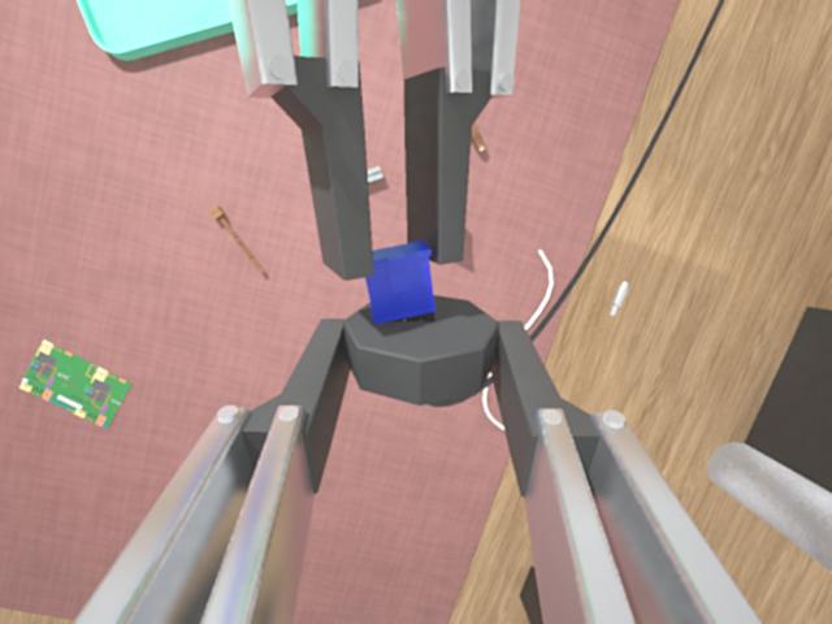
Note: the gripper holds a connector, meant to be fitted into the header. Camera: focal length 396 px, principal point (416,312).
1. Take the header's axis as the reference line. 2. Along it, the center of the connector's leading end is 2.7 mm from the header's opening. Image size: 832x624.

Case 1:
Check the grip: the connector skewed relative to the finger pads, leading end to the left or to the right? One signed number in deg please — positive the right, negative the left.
+9
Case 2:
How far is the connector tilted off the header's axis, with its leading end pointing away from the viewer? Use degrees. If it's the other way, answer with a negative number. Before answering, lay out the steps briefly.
Leading end at (403,312)
20 mm back along its center line: (394,259)
If it were straight, that would be at (402,256)
The difference has a component of 1.9 px toward the viewer
At about 0.86 px/mm, that's 1.9 / 0.86 = 2.2 mm
Its back end leans asin(2.2 / 20) = 6° that way, so its leading end points away from the viewer
Final answer: +6
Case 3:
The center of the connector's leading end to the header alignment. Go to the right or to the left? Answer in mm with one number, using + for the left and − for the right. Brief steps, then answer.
Leading end at (403,312), header at (404,316)
Gap along the axis ≈ 2.7 mm
Pushed straight in, it lands at (403,319)
Its miss has a component of 1.0 px to the left
Scale that way ≈ 2.83 px/mm
Offset = 1.0 / 2.83 = 0.4 mm
Final answer: -0.4
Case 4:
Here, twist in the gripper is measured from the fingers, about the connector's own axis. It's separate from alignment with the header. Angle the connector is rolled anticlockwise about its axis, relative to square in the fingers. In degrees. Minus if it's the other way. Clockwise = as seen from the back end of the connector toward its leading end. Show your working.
Across its leading end, its midline runs from (373,318) to (432,306)
Square in the fingers, that would run from (376,322) to (429,302)
So it's rolled about 17° clockwise
Final answer: -17
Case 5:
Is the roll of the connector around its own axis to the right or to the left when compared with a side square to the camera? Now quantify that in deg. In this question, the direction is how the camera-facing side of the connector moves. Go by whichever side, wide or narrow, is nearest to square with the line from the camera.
5 deg right
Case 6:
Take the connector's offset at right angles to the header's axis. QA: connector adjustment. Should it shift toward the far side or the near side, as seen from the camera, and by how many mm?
Far side, 2.5 mm
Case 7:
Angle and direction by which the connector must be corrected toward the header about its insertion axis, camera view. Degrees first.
12° clockwise
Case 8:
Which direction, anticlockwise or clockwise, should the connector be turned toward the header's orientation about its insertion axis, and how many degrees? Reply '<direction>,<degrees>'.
clockwise,12
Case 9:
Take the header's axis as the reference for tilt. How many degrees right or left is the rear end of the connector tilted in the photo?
8° left.
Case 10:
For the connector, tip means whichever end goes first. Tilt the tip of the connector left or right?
Left
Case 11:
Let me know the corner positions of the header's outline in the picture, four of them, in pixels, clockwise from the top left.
(376,311), (434,311), (434,322), (373,321)
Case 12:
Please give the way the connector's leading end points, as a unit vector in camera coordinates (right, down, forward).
[0.13, 0.86, 0.50]
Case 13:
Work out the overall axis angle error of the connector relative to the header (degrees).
10
